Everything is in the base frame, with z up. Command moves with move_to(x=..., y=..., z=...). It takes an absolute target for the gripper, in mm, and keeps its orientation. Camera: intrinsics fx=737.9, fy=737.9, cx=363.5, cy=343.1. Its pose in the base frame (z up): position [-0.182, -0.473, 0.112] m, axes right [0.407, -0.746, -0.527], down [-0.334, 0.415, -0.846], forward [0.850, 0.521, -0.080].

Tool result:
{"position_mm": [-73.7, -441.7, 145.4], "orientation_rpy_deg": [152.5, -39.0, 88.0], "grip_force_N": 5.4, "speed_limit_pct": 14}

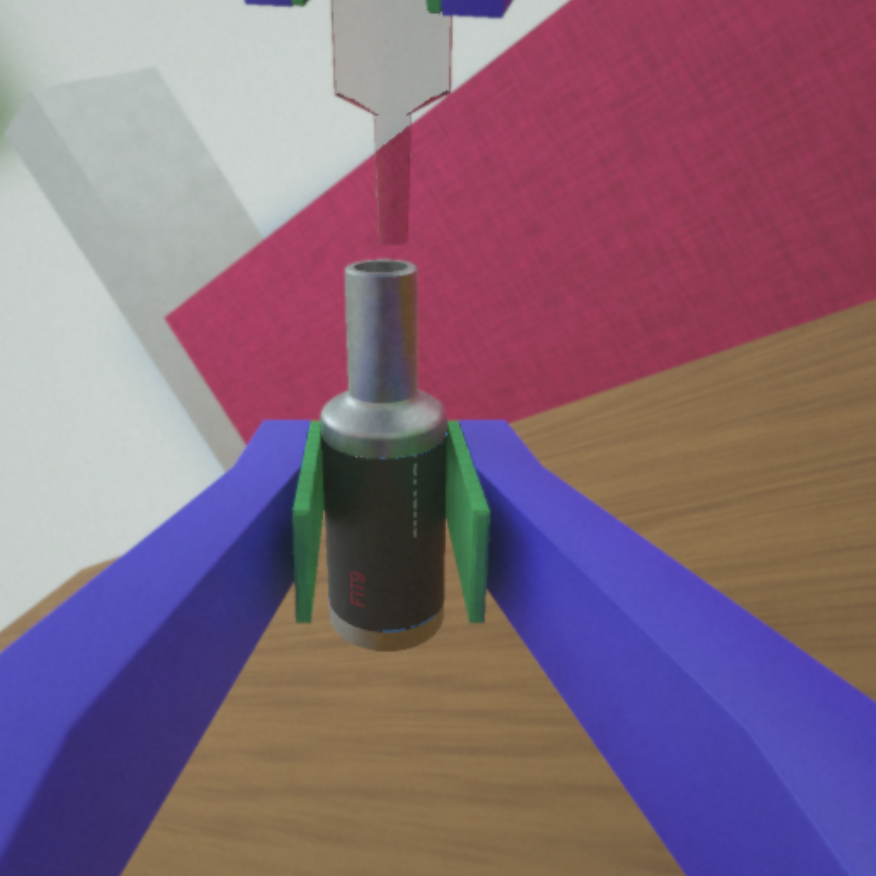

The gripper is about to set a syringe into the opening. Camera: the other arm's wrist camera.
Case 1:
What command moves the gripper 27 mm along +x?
move_to(x=-46.7, y=-441.7, z=145.4)
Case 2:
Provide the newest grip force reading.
5.4 N
